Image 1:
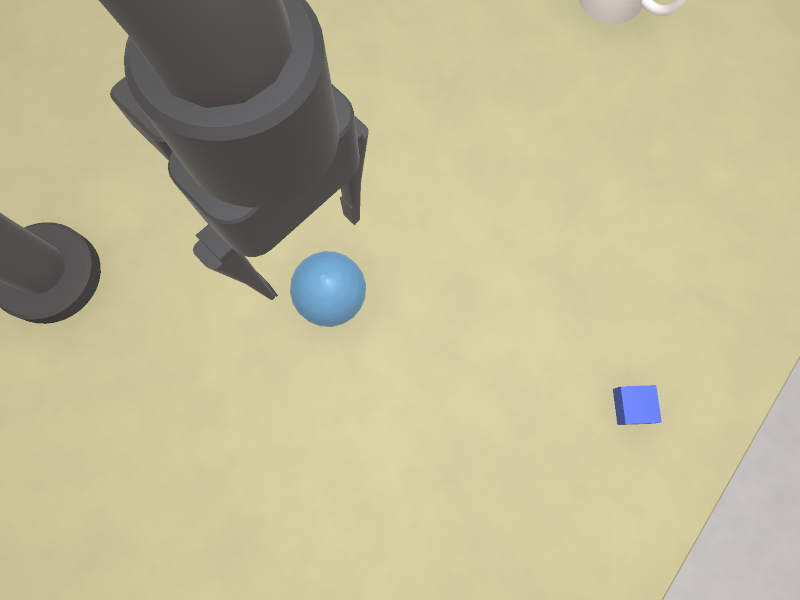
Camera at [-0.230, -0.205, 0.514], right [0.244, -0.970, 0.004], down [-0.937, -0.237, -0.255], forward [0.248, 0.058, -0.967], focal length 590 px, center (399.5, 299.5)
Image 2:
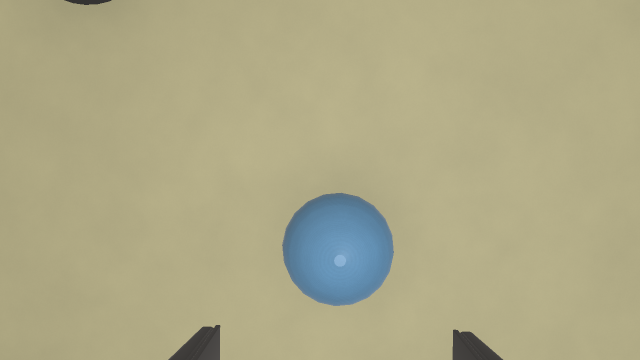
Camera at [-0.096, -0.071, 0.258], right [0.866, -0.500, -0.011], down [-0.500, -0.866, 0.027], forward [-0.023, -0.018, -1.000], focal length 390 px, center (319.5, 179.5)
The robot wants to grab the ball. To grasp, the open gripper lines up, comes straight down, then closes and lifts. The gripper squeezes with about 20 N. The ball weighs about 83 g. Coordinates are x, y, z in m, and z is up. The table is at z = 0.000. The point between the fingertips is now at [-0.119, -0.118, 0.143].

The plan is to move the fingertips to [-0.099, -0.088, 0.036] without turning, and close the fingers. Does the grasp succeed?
No

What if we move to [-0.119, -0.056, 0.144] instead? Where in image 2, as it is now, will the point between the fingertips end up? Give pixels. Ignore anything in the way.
[228, 162]
